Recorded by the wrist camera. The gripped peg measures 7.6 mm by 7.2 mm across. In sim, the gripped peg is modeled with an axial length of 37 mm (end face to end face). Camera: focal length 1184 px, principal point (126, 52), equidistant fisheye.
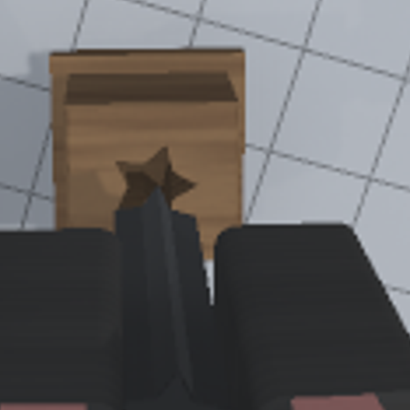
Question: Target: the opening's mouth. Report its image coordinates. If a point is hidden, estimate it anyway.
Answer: (152, 186)

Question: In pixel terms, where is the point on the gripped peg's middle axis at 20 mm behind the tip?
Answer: (162, 315)

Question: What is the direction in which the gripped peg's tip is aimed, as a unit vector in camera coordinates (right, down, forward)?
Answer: [-0.01, -0.21, 0.98]

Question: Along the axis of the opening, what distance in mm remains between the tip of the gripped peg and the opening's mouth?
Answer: 7.3 mm

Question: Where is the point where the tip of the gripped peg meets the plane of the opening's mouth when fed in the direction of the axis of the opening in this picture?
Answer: (151, 198)

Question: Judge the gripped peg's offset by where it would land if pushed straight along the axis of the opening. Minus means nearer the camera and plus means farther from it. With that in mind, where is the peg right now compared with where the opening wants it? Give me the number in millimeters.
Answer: +1.3 mm

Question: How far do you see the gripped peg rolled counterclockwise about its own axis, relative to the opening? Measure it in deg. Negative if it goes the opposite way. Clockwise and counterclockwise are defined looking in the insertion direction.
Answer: 12

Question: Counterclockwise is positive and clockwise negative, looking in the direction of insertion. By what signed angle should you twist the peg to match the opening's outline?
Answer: -12°

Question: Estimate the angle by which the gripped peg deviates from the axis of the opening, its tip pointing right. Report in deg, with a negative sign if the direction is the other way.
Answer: 0
